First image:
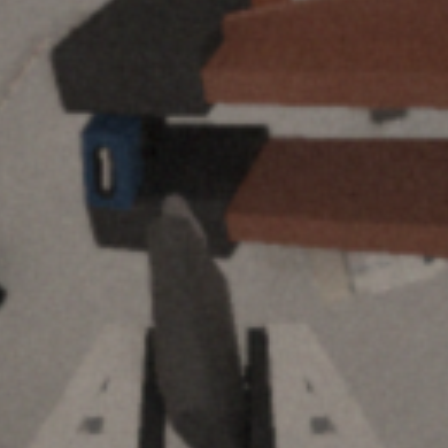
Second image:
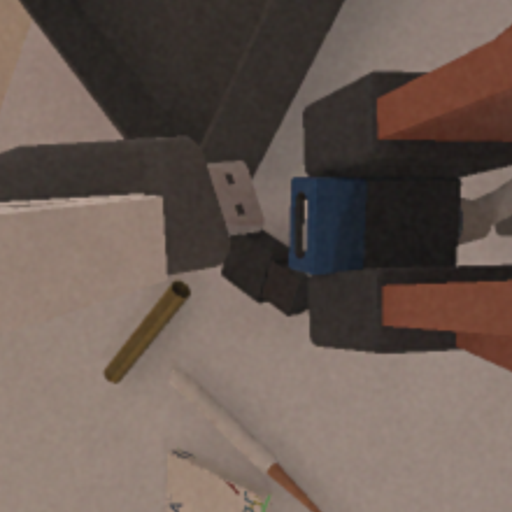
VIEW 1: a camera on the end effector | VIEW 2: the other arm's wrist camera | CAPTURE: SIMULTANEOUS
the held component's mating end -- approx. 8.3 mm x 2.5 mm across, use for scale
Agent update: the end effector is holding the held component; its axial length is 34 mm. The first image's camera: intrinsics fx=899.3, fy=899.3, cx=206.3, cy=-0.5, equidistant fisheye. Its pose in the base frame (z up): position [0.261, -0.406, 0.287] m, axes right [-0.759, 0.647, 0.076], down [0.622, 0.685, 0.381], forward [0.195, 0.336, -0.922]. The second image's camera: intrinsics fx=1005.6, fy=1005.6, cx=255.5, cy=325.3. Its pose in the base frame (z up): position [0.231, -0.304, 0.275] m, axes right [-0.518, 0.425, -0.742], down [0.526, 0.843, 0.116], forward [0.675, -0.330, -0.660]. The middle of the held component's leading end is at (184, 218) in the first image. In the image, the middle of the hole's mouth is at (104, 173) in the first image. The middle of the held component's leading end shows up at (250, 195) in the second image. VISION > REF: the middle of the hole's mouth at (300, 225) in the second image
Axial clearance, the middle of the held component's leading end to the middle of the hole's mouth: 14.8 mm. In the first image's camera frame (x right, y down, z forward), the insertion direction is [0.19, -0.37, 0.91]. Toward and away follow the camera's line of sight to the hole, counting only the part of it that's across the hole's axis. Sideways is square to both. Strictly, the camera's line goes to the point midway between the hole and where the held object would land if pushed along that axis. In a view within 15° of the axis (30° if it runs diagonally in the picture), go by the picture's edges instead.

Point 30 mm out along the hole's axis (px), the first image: (28, 311)
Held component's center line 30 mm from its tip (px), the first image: (206, 414)
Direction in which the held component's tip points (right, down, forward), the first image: [-0.09, -0.43, 0.90]
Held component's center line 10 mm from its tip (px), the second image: (181, 203)
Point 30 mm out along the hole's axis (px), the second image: (81, 231)
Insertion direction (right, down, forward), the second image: [0.89, -0.07, 0.44]
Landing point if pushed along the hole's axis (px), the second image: (361, 194)
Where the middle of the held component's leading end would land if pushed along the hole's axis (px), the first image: (208, 155)
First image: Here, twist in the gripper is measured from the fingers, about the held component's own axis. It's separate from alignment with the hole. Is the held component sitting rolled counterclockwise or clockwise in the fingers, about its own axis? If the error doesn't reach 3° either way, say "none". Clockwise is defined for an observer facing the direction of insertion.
Counterclockwise
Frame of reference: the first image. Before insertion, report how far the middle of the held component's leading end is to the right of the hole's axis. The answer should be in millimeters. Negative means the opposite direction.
12
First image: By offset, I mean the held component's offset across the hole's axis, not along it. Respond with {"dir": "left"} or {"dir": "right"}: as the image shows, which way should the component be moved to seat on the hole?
{"dir": "left"}
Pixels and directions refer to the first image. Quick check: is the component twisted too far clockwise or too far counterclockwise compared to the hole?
counterclockwise
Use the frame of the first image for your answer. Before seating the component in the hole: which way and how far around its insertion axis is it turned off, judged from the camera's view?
counterclockwise 24°
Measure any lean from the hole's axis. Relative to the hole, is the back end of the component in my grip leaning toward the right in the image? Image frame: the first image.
Yes
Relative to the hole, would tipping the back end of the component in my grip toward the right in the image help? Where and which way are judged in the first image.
No
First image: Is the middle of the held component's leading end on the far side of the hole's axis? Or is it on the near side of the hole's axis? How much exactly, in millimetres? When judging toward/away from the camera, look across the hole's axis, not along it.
Near side, 10 mm
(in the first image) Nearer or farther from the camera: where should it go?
farther
